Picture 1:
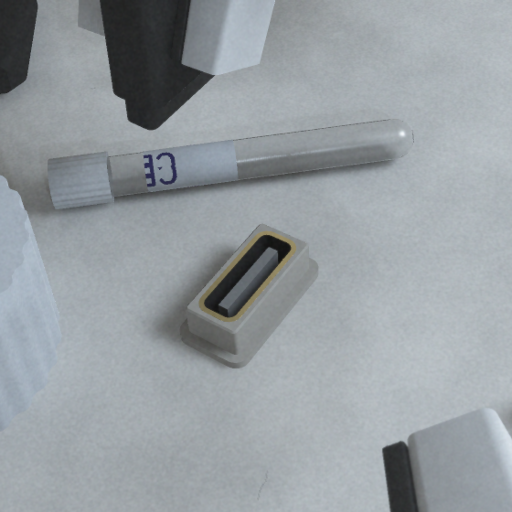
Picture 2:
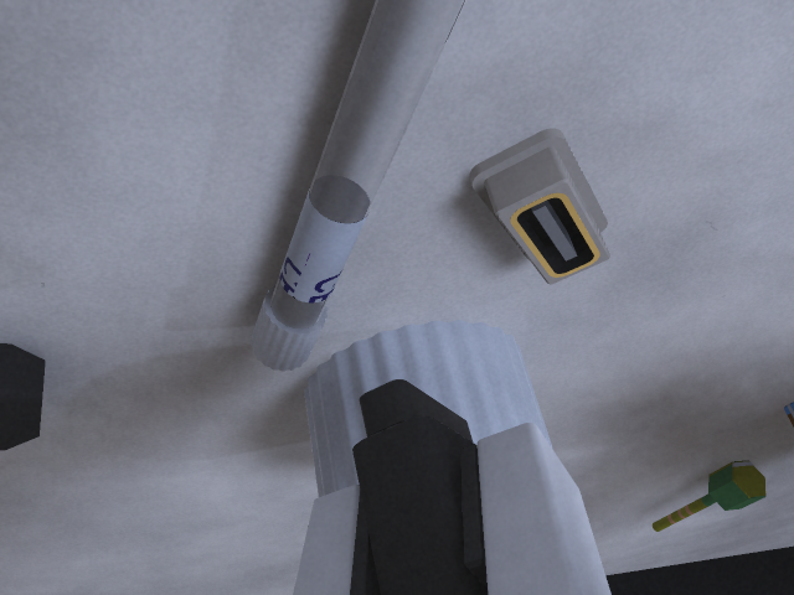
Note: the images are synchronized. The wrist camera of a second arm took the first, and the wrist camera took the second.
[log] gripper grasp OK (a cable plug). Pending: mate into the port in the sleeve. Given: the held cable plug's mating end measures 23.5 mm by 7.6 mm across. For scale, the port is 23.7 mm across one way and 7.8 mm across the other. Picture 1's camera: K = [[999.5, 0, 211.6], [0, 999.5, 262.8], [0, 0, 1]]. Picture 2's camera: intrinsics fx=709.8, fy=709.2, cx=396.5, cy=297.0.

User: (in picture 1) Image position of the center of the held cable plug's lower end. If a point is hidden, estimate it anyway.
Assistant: (173, 95)

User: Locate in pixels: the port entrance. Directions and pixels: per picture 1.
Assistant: (248, 274)

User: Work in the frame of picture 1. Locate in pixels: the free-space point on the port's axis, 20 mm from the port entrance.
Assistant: (242, 207)

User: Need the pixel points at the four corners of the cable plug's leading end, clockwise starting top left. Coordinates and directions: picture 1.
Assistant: (123, 120), (191, 59), (220, 71), (153, 133)

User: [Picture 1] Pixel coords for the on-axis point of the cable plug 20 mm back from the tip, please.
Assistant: (165, 13)

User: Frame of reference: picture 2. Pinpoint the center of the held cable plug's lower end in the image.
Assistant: (416, 410)

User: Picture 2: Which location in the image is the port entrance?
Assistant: (557, 238)

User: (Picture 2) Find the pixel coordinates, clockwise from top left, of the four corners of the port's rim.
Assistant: (513, 215), (558, 194), (596, 258), (557, 276)

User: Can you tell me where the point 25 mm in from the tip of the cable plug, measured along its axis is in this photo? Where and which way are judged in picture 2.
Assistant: (461, 582)

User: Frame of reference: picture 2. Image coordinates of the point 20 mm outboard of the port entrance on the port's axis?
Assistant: (597, 337)

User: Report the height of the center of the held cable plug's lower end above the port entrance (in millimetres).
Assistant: 26.5 mm

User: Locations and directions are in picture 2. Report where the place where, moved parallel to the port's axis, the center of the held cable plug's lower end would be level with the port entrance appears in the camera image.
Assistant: (383, 267)

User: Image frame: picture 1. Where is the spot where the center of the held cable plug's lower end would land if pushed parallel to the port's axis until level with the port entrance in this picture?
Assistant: (186, 187)

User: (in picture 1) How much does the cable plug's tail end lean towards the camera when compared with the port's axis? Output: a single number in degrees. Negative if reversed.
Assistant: 1

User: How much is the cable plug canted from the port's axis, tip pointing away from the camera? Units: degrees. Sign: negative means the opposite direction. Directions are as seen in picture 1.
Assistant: 1

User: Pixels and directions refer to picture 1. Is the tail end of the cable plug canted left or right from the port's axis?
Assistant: Right

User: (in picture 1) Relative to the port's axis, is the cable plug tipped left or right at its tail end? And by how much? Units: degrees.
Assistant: Right, 2°

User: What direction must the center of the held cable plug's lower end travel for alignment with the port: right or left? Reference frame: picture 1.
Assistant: Right

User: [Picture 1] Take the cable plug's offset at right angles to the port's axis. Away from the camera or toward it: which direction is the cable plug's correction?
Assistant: Toward the camera.

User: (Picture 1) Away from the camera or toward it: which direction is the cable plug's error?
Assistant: Away from the camera.

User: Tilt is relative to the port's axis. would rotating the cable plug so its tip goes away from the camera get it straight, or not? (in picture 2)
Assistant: no

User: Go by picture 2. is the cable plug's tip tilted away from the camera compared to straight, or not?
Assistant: yes

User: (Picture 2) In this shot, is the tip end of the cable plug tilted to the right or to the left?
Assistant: It's tilted to the left.

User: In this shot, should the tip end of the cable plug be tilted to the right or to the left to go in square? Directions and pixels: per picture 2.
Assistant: It should be tilted to the right.
